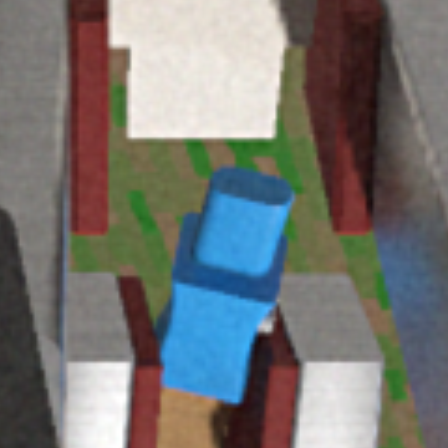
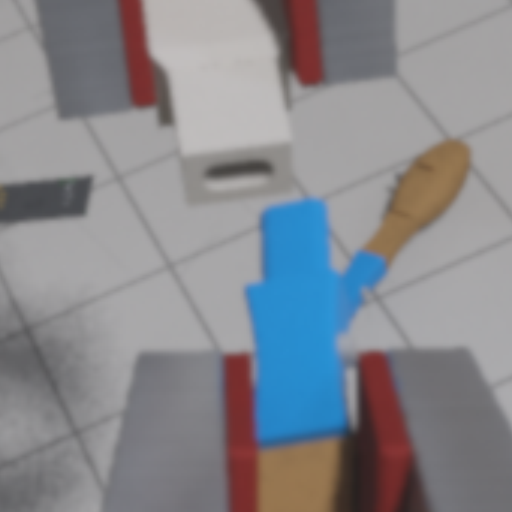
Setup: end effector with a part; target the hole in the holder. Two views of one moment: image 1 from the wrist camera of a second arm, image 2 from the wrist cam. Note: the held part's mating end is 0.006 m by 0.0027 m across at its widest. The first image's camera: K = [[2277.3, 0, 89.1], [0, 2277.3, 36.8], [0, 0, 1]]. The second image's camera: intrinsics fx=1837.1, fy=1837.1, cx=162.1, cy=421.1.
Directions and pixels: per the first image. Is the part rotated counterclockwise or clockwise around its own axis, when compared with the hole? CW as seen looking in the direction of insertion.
counterclockwise
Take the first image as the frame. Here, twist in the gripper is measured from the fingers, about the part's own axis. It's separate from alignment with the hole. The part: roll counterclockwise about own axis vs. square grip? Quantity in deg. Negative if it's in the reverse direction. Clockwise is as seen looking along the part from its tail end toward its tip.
+15
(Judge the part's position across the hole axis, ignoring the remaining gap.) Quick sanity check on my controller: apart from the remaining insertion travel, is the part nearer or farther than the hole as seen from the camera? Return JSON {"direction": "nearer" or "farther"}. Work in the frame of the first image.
{"direction": "nearer"}
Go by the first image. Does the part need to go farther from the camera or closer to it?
Farther from the camera, by 1.8 mm.
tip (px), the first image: [252, 185]
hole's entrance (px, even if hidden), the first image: [199, 98]
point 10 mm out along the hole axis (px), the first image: [193, 178]
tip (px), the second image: [293, 211]
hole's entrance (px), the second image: [238, 174]
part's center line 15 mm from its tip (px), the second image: [300, 347]
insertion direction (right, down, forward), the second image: [-0.10, -0.78, 0.61]
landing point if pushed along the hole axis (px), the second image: [281, 150]
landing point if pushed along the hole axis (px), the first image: [258, 125]
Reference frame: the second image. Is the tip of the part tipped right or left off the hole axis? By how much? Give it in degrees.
6° right
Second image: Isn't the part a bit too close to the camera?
Yes
